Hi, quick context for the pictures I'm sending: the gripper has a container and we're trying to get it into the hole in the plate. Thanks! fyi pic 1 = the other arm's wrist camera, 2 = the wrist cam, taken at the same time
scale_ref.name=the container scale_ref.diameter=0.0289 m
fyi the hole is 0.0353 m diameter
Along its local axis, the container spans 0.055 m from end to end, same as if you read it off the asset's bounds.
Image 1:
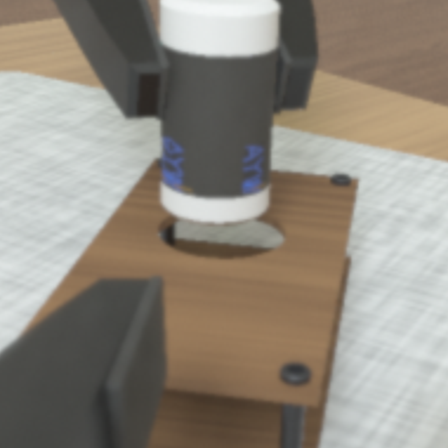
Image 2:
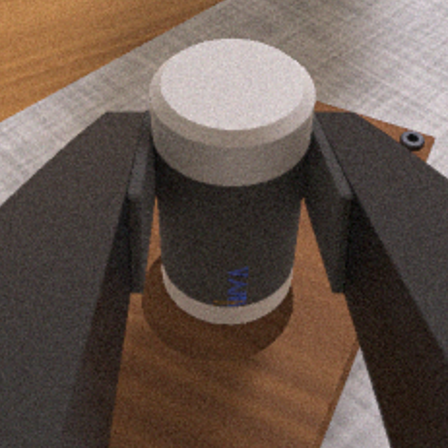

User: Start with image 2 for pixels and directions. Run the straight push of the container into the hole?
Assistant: Yes. It's lined up and straight, so slide it straight in.
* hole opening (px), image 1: (221, 231)
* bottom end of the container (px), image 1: (215, 207)
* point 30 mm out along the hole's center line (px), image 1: (224, 125)
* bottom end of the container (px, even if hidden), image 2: (226, 273)
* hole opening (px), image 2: (217, 293)
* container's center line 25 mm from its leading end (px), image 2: (229, 199)
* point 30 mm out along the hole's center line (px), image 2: (219, 207)
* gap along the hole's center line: 7 mm
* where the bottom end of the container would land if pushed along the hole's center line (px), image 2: (226, 292)
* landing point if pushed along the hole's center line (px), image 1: (214, 232)
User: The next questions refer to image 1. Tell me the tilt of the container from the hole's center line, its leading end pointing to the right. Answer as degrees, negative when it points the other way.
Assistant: 0
